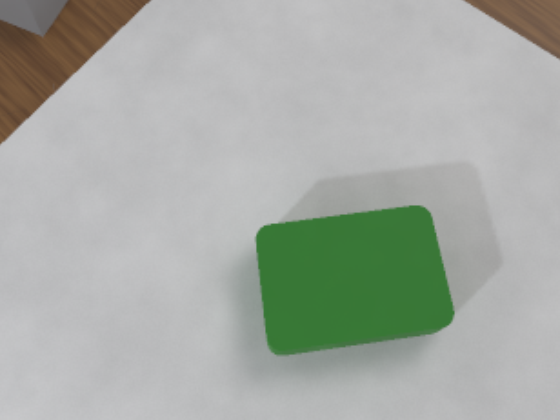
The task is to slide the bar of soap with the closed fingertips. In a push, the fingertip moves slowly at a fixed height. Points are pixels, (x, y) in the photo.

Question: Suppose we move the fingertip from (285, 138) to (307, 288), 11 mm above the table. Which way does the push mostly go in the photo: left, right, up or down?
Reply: down

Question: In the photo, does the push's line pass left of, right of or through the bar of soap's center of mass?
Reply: Left of it

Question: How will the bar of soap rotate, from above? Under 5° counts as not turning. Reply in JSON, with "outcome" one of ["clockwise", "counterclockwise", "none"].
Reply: {"outcome": "counterclockwise"}
